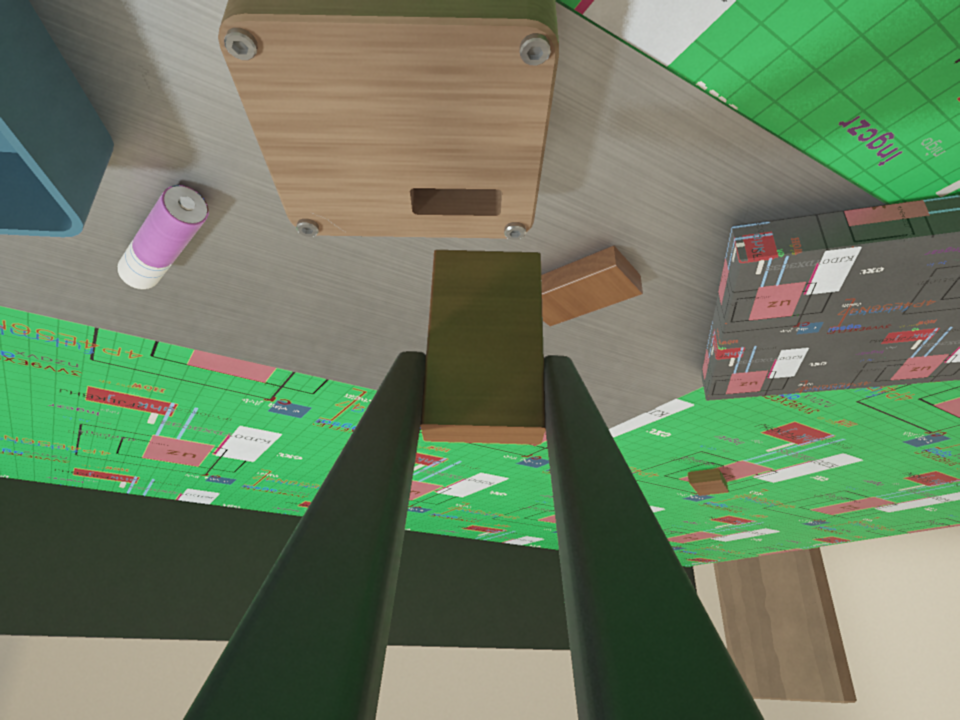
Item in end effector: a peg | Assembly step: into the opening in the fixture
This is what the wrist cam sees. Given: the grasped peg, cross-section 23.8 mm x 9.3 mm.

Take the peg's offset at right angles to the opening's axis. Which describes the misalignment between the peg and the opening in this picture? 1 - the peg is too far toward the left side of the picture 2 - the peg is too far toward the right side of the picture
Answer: 2
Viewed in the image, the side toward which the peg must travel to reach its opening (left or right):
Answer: Left
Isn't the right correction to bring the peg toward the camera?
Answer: No
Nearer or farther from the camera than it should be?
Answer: nearer
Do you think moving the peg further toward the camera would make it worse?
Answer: Yes
